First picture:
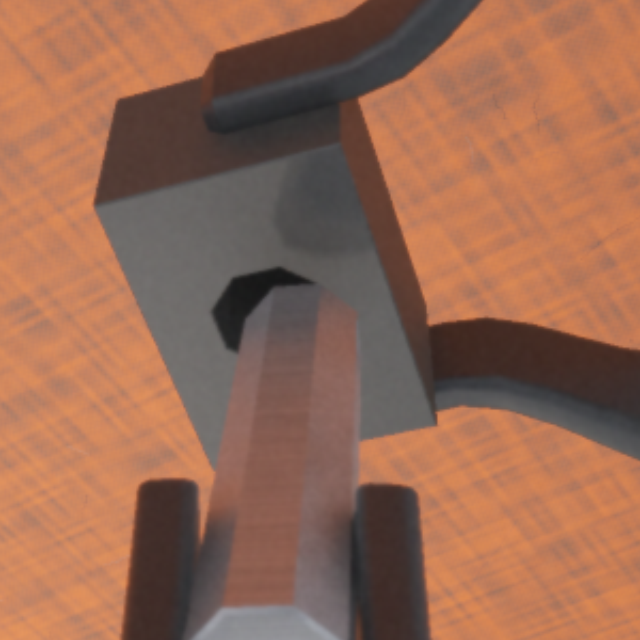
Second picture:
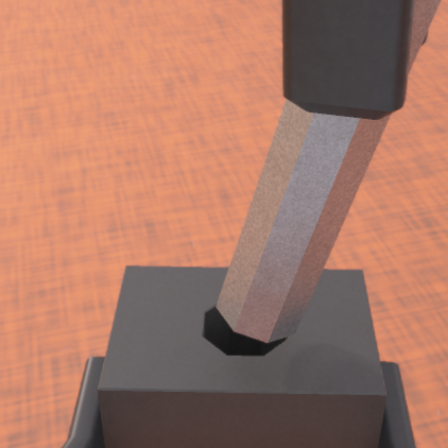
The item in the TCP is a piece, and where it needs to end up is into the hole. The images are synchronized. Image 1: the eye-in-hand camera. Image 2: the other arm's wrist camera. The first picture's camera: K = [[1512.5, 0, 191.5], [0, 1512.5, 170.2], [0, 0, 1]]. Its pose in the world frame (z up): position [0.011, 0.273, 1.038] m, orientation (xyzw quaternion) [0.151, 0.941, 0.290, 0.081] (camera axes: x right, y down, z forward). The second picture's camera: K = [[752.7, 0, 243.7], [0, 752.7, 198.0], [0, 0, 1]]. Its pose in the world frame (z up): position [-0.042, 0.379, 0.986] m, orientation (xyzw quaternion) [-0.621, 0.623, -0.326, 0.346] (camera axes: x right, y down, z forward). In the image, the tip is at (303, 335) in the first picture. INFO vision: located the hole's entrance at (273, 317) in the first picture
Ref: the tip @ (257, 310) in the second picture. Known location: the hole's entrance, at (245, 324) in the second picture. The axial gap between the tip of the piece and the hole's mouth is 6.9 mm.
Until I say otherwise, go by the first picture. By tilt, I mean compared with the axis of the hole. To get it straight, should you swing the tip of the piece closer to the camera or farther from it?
closer

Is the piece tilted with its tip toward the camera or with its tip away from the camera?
It's tilted 14° with its tip away from the camera.

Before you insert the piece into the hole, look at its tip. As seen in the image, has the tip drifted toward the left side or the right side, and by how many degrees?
The right side, 2 degrees

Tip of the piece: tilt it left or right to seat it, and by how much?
Left by 2°

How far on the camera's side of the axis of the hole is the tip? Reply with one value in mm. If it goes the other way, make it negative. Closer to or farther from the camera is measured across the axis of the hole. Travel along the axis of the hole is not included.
+3.0

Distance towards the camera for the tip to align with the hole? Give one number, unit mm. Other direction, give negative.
-3.0
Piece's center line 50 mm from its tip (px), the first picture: (276, 591)
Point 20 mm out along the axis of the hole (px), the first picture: (269, 434)
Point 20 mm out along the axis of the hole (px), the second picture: (247, 224)
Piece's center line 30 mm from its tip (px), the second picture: (320, 149)
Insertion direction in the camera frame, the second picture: [-0.01, 0.83, 0.55]
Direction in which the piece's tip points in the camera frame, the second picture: [-0.26, 0.78, 0.57]
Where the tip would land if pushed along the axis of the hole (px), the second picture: (256, 343)
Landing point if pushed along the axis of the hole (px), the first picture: (304, 298)
